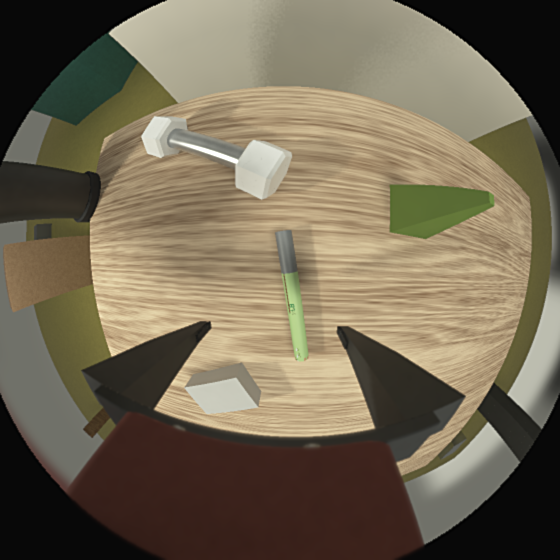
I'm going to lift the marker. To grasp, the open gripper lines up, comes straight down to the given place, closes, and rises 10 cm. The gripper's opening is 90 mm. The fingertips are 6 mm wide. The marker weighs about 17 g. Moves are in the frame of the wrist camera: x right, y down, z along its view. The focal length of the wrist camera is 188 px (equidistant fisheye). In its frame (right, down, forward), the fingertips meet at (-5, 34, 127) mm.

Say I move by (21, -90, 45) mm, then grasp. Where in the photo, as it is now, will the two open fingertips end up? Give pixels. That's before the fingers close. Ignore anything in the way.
(249, 220) and (342, 222)

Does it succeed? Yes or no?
No
